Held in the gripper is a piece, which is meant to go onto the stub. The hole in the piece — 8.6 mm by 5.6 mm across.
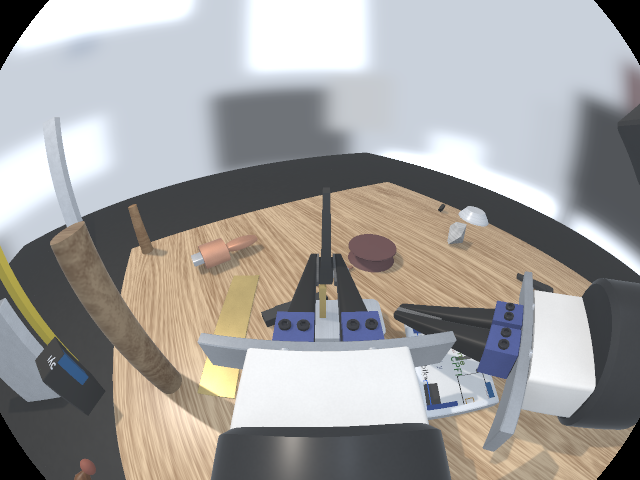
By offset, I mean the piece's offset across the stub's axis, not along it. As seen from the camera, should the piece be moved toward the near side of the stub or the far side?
far

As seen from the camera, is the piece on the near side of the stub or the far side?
near

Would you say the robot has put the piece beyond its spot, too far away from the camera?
No

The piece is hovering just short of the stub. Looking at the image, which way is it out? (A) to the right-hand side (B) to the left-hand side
A
